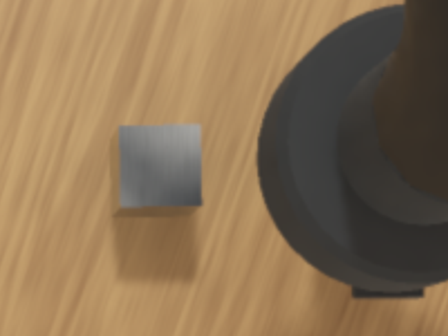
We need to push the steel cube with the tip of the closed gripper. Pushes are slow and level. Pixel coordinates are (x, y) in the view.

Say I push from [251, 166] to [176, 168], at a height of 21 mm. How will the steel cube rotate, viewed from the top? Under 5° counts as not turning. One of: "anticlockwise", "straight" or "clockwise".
straight

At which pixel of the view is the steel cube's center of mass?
[154, 172]
